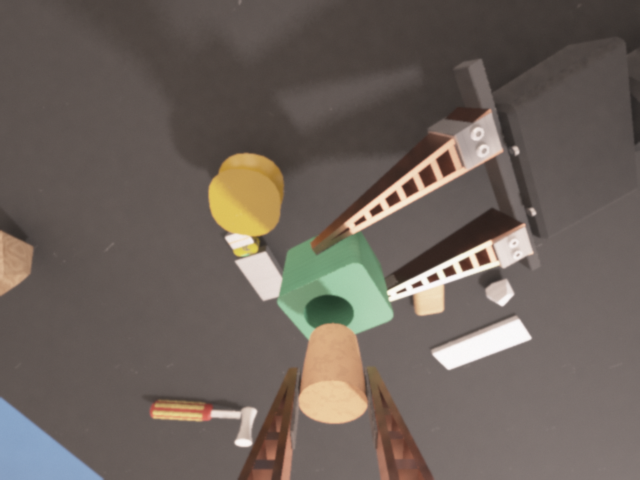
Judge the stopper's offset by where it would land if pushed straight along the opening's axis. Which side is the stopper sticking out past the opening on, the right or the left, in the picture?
right
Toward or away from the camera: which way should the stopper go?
Toward the camera
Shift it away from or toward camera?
Toward
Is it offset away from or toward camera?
Away
